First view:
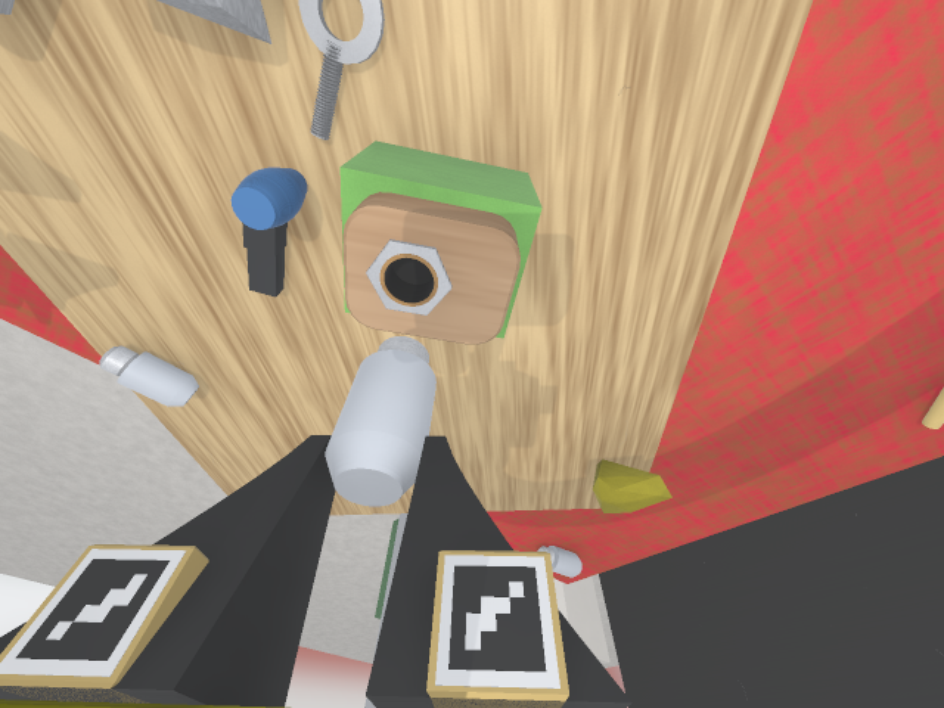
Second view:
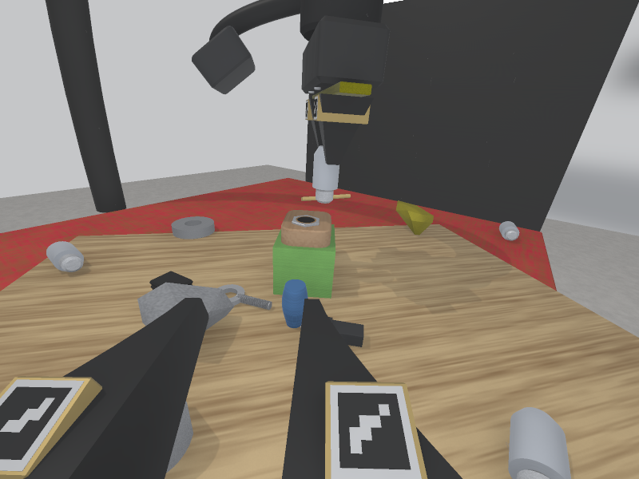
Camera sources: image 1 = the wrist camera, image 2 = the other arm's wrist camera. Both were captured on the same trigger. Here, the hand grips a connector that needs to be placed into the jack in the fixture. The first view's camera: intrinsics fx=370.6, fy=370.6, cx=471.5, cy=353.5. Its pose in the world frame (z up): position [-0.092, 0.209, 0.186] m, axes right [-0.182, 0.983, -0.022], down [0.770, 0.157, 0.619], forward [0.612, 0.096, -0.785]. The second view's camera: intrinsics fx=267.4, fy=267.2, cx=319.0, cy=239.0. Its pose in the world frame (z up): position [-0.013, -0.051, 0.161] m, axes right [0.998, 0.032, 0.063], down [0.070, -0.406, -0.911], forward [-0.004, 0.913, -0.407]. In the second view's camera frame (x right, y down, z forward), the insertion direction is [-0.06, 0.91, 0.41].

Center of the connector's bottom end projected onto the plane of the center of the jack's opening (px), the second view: (322, 219)
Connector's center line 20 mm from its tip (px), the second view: (325, 180)
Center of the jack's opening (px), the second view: (306, 219)
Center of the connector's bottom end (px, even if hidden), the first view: (404, 352)
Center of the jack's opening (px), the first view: (409, 281)
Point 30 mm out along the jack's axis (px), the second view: (307, 189)
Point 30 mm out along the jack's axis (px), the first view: (392, 330)
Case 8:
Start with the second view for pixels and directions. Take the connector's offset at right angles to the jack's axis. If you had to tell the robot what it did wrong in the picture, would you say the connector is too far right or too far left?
I'd say it's too far right.
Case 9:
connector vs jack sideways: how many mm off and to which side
16.3 mm, right
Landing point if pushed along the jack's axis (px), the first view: (413, 321)
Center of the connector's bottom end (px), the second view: (323, 201)
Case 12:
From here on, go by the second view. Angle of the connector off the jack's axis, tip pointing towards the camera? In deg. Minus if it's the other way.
0
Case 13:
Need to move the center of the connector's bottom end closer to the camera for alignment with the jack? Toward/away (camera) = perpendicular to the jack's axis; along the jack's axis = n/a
Yes
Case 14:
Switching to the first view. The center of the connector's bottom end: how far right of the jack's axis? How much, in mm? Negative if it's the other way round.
5.4
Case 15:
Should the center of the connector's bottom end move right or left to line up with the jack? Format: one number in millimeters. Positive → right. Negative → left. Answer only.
-5.4
